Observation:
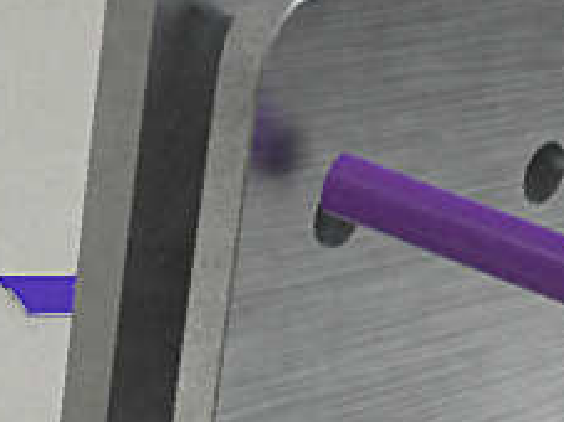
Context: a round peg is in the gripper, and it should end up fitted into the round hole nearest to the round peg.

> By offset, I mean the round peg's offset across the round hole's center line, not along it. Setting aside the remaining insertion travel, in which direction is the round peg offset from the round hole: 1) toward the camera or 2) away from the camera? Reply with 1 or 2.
1
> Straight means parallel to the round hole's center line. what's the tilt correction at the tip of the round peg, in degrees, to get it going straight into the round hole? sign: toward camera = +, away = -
-16°
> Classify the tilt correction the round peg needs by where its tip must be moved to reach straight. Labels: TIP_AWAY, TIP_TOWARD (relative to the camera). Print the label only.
TIP_AWAY
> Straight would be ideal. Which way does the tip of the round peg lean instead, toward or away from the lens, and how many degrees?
Toward the lens, 16°
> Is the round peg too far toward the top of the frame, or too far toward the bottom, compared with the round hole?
Too far toward the top
